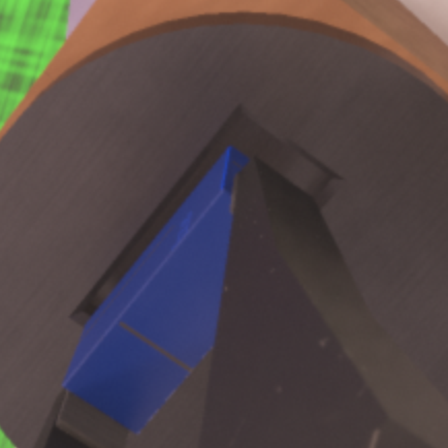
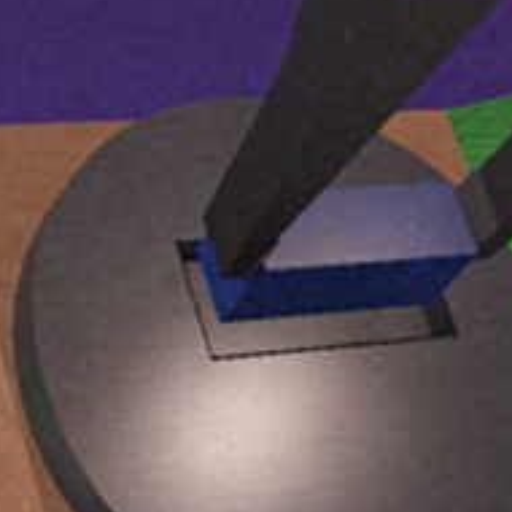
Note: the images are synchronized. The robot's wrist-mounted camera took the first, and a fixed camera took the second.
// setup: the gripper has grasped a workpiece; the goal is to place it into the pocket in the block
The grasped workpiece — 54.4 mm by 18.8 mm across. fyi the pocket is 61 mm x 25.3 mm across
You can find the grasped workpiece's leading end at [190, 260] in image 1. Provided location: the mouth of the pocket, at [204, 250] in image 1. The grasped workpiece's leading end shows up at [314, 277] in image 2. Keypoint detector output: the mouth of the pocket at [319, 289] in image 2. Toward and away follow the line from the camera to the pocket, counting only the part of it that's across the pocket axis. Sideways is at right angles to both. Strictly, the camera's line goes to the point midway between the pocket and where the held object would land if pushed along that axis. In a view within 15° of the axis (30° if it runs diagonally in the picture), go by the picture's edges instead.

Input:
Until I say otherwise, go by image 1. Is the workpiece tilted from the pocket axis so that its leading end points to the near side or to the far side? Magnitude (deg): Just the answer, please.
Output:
0.3 deg to the near side

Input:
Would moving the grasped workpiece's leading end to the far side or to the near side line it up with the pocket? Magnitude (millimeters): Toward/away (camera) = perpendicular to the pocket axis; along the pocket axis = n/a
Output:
1 mm to the near side

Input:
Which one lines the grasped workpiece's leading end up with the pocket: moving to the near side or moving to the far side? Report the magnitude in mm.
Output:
1 mm to the near side

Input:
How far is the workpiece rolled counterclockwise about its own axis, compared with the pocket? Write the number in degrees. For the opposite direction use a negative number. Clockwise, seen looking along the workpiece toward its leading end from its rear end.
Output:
0.0
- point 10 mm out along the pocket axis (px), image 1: [201, 271]
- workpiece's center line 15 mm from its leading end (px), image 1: [183, 294]
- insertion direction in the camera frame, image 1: [-0.01, -0.25, 0.97]
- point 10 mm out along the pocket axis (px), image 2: [339, 268]
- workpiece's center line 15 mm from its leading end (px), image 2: [343, 244]
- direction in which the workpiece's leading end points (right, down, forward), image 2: [-0.44, 0.55, 0.71]
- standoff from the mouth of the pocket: 3 mm
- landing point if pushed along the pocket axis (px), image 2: [308, 283]
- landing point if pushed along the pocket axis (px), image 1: [191, 253]

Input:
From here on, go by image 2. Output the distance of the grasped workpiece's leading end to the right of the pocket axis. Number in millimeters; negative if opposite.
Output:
-3

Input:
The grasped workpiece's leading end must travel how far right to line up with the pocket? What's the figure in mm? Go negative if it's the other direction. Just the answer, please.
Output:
3
